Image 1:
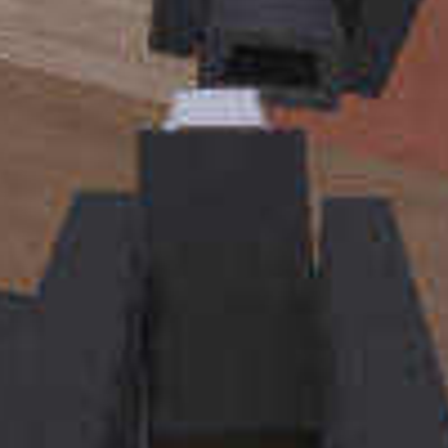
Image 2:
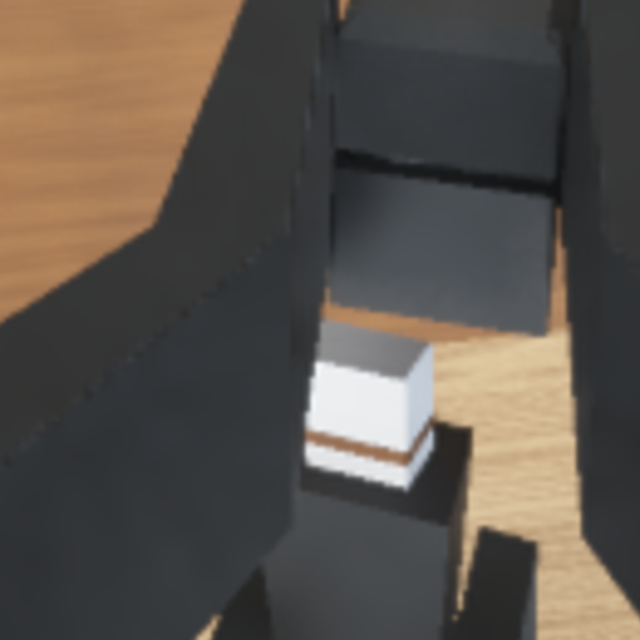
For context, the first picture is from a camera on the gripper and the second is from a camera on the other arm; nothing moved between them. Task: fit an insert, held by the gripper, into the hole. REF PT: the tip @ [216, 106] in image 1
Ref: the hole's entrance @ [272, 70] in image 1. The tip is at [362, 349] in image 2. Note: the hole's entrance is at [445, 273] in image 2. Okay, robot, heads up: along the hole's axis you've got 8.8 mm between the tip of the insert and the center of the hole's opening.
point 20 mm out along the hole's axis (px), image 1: [283, 160]
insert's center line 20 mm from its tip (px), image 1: [223, 223]
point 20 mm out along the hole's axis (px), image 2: [434, 485]
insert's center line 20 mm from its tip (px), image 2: [366, 536]
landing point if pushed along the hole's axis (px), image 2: [365, 255]
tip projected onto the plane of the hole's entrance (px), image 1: [215, 69]
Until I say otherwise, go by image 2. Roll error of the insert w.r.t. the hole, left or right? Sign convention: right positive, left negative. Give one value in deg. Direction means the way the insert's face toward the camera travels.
-5.6
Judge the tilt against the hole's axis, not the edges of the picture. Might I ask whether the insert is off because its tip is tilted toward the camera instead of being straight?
Yes
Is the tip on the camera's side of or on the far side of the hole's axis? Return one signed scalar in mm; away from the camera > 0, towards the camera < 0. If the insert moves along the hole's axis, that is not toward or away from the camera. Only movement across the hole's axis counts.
1.7
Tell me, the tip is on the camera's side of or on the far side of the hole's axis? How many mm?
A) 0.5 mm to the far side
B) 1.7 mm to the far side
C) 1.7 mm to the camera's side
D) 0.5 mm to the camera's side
B
